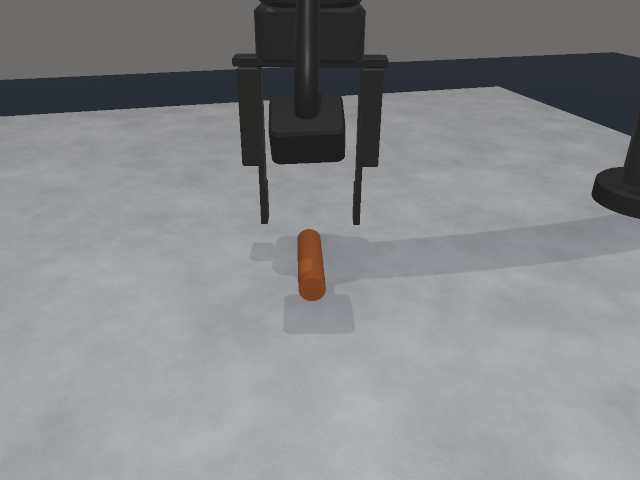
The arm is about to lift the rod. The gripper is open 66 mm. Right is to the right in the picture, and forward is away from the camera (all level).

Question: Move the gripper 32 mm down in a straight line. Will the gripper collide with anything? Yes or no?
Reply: Yes
